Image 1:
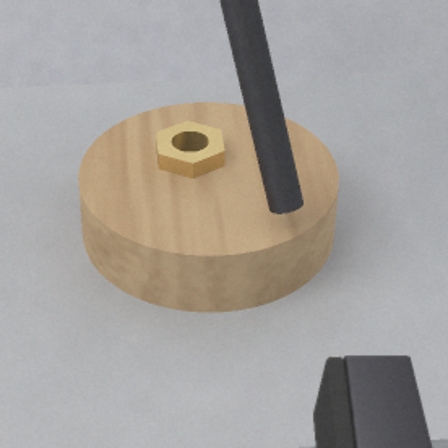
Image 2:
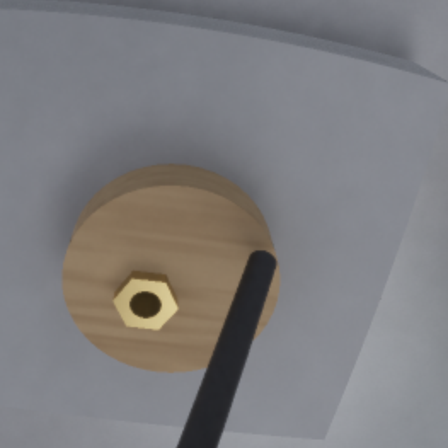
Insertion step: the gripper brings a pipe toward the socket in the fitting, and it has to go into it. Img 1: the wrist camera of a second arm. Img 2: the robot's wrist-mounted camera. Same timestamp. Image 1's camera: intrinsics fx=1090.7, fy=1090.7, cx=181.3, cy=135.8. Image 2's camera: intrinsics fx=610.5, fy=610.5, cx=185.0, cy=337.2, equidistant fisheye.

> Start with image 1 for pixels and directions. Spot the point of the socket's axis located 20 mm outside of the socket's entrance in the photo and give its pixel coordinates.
[189, 55]
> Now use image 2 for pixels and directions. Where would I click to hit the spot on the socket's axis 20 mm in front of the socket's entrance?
[141, 358]
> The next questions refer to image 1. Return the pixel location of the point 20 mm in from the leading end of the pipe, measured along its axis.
[263, 104]
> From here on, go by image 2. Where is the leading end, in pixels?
[262, 261]
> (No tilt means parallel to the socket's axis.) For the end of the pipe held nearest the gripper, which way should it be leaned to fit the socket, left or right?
right
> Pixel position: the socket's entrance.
[145, 305]
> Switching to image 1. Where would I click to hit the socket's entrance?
[190, 141]
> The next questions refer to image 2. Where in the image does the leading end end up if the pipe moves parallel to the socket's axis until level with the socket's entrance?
[261, 259]
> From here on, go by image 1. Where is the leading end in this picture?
[286, 206]
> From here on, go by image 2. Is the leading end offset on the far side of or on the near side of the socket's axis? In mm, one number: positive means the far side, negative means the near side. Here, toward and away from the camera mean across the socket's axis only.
-10
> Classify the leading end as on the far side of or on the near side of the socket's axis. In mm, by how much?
10 mm to the near side
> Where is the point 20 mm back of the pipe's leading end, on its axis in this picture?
[241, 322]
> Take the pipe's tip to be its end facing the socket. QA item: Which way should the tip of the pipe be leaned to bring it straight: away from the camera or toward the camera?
The tip should be leaned 9° away from the camera.
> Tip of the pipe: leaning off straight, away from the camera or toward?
Toward
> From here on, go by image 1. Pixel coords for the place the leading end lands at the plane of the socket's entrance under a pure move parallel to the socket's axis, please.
[286, 211]
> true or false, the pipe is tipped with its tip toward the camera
true
